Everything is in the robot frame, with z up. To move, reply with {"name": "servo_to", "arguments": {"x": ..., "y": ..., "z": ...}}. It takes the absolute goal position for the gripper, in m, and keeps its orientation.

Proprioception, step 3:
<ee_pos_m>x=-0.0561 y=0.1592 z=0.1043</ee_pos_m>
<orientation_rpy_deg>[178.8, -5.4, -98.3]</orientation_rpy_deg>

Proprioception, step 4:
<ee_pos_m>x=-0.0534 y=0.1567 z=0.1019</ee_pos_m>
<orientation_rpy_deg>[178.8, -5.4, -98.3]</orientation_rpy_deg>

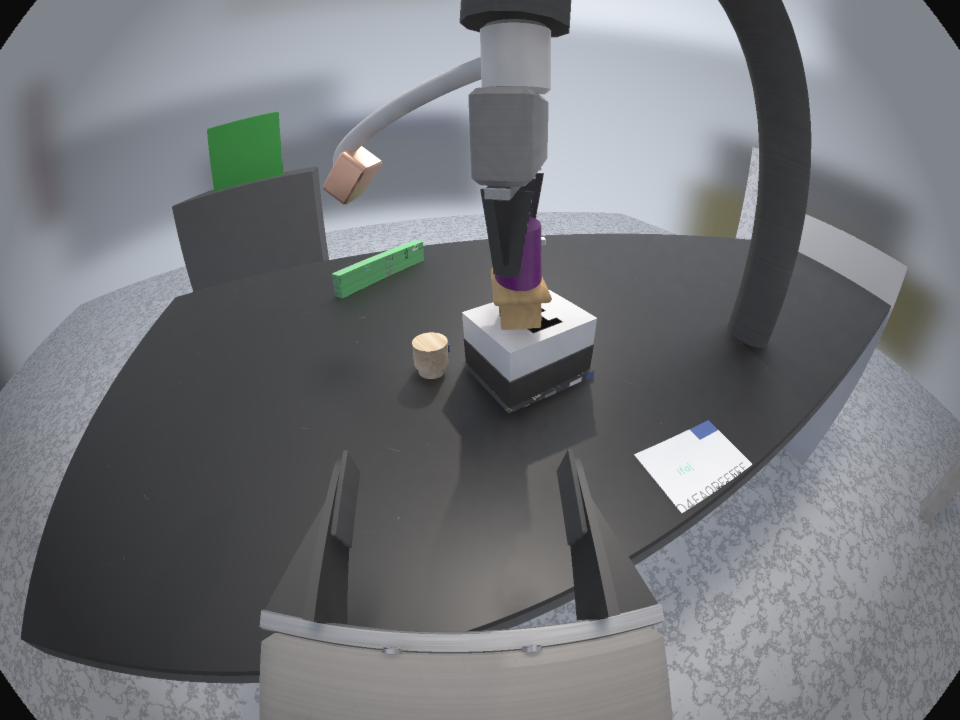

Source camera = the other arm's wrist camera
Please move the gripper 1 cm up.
{"name": "servo_to", "arguments": {"x": -0.0534, "y": 0.1567, "z": 0.1119}}
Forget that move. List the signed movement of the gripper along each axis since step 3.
x=0.0027 y=-0.0025 z=-0.0024
